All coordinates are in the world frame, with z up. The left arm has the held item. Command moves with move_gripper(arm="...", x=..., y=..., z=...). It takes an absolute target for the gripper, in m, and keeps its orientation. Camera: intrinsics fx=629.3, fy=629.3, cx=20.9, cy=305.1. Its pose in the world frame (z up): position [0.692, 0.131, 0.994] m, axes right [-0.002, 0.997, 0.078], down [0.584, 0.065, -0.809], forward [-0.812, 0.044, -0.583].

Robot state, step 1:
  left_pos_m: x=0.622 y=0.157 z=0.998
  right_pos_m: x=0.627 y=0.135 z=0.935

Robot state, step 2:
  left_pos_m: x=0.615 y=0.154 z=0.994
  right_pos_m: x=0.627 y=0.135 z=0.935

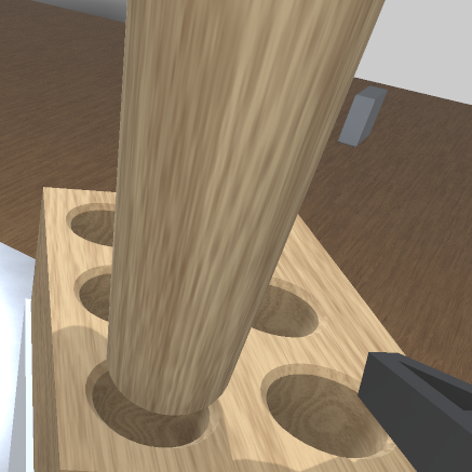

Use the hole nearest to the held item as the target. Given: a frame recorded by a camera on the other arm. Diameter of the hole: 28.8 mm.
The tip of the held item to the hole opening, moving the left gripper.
move_gripper(arm="left", x=0.614, y=0.153, z=0.981)

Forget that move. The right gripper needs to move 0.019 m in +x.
move_gripper(arm="right", x=0.646, y=0.135, z=0.935)
